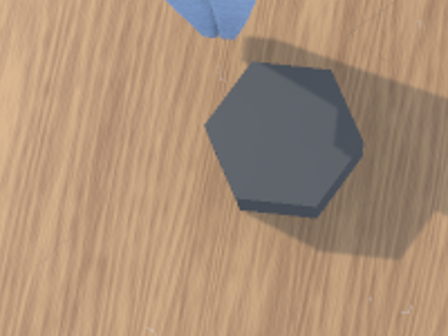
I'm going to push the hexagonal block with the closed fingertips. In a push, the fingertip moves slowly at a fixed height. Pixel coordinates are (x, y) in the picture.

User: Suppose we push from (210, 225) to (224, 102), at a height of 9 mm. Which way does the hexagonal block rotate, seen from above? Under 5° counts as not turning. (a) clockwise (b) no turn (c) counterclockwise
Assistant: a
